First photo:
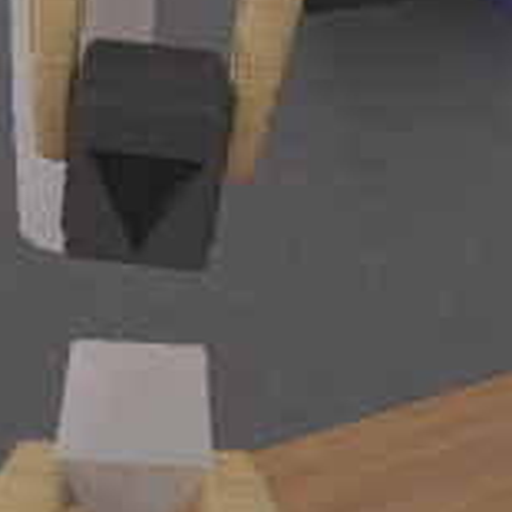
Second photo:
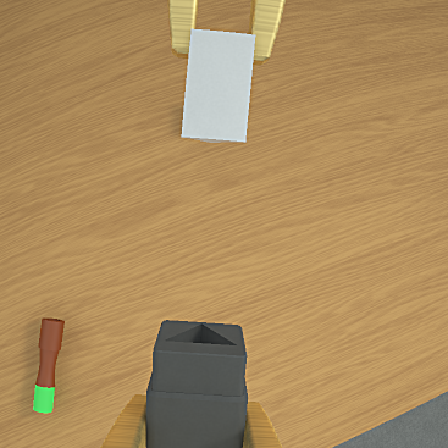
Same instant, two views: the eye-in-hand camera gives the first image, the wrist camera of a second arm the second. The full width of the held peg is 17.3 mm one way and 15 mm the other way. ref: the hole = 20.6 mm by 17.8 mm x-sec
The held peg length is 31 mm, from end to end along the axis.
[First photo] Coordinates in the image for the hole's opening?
[143, 188]

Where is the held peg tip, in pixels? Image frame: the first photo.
[137, 377]

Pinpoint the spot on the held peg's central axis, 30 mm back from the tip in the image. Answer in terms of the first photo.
[131, 496]

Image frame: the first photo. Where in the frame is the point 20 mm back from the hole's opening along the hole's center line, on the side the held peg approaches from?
[140, 229]

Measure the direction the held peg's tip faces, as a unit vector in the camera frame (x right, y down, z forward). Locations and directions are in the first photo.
[-0.02, -0.45, 0.89]

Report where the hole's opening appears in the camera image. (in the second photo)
[201, 336]

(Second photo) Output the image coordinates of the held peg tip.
[212, 140]

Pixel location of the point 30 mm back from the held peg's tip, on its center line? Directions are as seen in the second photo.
[221, 40]

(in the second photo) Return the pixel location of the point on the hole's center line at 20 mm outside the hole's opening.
[206, 267]

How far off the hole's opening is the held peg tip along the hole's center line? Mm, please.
55.3 mm

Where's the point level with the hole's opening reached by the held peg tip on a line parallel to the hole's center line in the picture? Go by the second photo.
[198, 327]

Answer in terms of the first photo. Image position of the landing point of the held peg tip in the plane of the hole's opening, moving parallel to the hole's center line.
[144, 232]

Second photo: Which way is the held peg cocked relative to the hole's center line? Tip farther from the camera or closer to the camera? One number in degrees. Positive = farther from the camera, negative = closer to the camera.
0

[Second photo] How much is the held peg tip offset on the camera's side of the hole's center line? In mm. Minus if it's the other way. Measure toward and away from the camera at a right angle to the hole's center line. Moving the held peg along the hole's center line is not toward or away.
-7.8

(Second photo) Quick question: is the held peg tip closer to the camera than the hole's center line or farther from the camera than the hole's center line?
farther

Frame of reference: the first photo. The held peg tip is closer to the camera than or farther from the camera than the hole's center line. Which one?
farther

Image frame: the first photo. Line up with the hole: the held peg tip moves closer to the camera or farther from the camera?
closer
